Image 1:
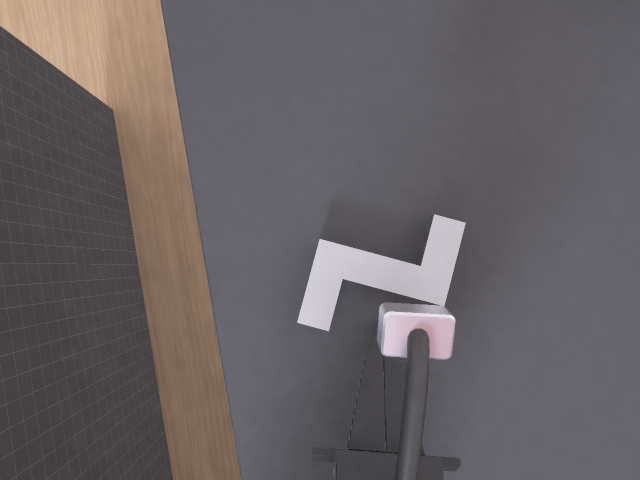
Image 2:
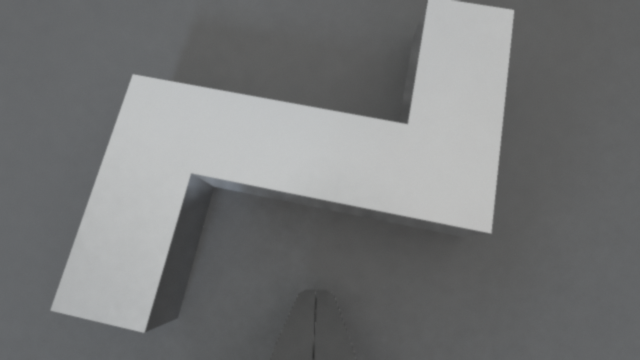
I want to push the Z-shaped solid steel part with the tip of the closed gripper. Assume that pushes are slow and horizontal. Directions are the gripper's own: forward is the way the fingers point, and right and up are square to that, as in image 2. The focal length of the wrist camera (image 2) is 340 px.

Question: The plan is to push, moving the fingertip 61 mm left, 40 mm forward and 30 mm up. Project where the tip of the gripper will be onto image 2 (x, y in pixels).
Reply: [154, 147]

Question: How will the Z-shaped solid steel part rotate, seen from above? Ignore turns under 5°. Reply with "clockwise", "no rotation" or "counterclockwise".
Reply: clockwise
